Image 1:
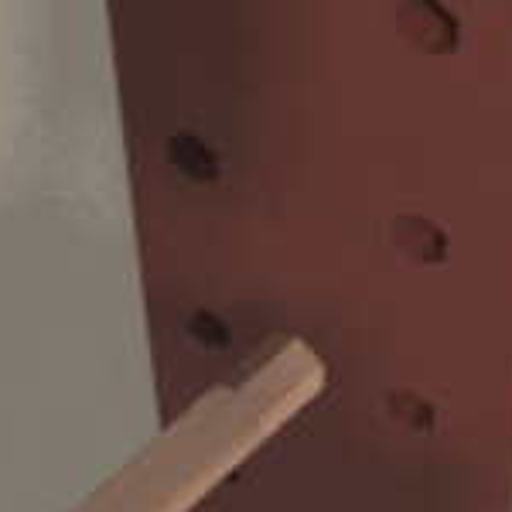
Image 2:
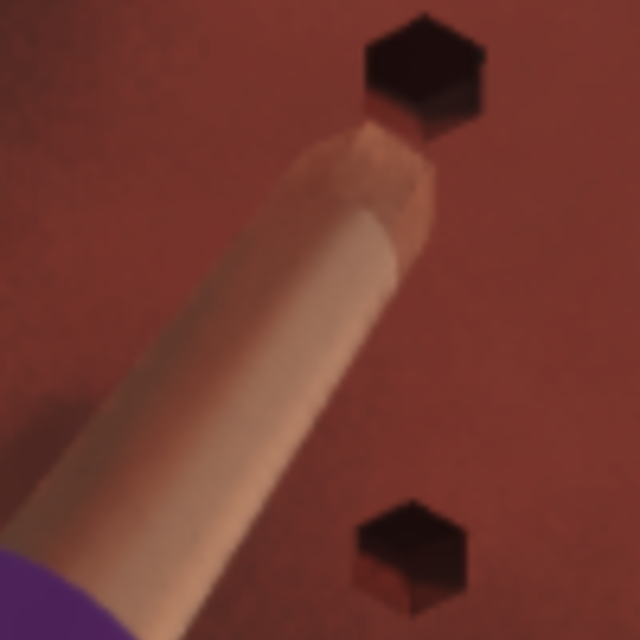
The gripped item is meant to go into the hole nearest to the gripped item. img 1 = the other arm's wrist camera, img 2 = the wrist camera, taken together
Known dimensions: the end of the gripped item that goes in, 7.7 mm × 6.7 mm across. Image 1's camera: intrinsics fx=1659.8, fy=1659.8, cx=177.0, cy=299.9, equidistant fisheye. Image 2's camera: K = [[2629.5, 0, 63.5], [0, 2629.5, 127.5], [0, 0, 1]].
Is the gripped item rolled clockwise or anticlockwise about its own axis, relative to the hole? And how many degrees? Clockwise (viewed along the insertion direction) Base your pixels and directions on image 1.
1° clockwise
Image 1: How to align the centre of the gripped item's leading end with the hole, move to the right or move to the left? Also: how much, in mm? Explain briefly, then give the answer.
Tip at [302, 356], hole at [418, 239]
Gap along the axis ≈ 21.9 mm
Pushed straight in, it lands at [392, 230]
Its miss has a component of 26.5 px to the left
Scale that way ≈ 8.65 px/mm
Offset = 26.5 / 8.65 = 3.1 mm
Answer: 3.1 mm right
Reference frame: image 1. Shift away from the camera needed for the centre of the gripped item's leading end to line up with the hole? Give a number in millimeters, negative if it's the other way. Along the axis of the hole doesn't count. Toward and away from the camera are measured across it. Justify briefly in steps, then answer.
Image 1: tip at [302, 356], hole at [418, 239]
Image 2: tip at [369, 188], hole at [423, 80]
Let g be the gap along the axis, d the offset away from image 1's camera, and s the offset to the right in image 1
s ≈ -3.1 mm
In image 1 it looks 17.5 mm out along the axis: 0.76 g + 0.65 d + 0.01 s = 17.5
In image 2 it looks 5.3 mm out along the axis: 0.26 g + 0.84 d + 0.47 s = 5.3
Solving: g = 22.0 mm, d = 1.2 mm
Answer: -1.2
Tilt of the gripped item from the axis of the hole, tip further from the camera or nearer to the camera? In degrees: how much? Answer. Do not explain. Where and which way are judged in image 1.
10° nearer
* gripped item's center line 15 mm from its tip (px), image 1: [204, 443]
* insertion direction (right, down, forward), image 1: [0.52, -0.65, 0.55]
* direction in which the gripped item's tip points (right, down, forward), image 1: [0.71, -0.60, 0.38]
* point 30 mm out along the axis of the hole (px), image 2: [439, 239]
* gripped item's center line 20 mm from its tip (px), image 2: [258, 347]
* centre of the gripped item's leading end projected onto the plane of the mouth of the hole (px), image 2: [367, 79]
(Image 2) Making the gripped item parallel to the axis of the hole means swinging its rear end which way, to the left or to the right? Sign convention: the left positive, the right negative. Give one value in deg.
-15
